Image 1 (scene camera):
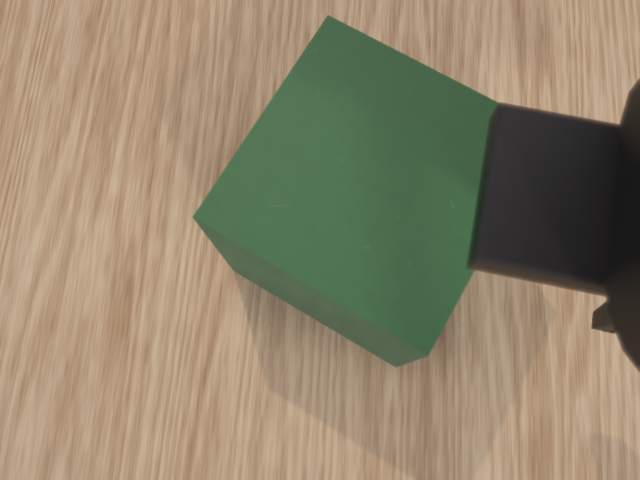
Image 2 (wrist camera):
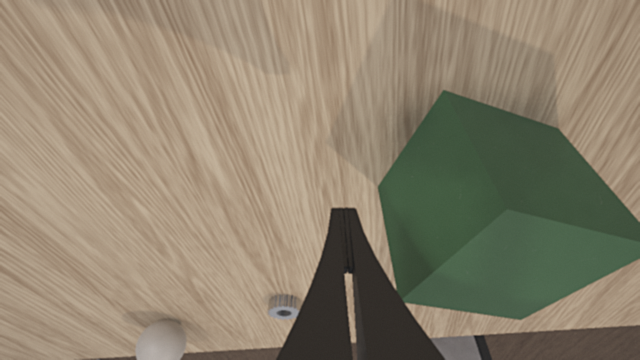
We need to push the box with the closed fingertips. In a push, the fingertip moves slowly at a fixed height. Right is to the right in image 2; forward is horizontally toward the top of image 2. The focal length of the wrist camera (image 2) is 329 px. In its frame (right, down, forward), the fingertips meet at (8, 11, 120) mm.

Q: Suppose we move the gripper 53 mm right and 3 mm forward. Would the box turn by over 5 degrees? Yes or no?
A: Yes

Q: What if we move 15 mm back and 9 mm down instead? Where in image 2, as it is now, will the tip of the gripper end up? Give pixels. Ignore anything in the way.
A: (340, 216)

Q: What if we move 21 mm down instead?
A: (340, 170)

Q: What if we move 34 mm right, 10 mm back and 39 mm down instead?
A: (407, 159)
